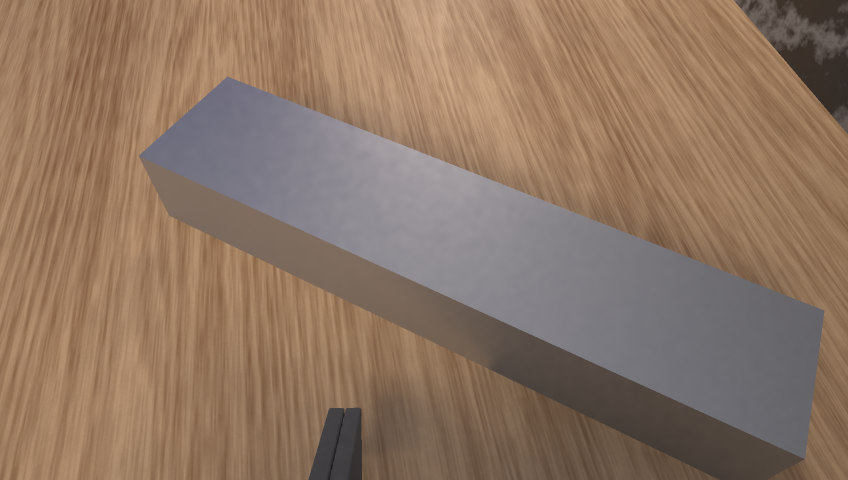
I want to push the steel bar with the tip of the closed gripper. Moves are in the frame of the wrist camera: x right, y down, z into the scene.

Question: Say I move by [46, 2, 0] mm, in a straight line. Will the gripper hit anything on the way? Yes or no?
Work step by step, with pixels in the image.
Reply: Path of the gripper's tip: [345, 443] to [541, 449]
Height above the table: 12 mm to 12 mm
Nothing is in the way.
Answer: No
